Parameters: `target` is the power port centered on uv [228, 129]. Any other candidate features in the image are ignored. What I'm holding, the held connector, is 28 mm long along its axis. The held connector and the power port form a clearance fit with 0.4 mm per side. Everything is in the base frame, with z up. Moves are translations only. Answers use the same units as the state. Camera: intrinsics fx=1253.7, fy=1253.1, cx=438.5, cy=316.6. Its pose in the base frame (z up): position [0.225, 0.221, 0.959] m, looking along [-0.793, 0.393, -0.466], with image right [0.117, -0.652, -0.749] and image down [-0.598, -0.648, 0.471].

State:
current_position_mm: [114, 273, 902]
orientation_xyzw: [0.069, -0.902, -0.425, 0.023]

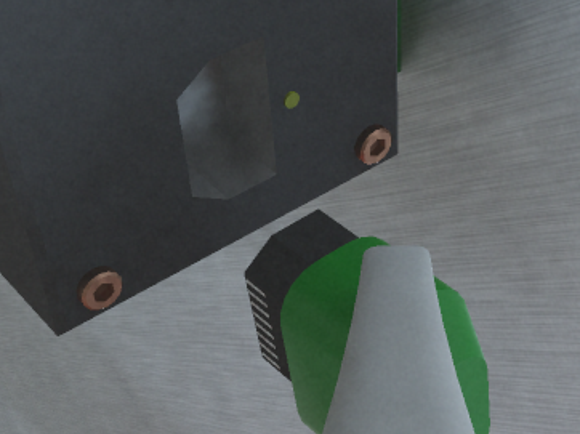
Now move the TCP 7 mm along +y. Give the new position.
[114, 280, 902]
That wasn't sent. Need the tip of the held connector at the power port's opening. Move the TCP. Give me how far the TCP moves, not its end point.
[14, 14, -2]
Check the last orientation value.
[0.069, -0.902, -0.425, 0.023]
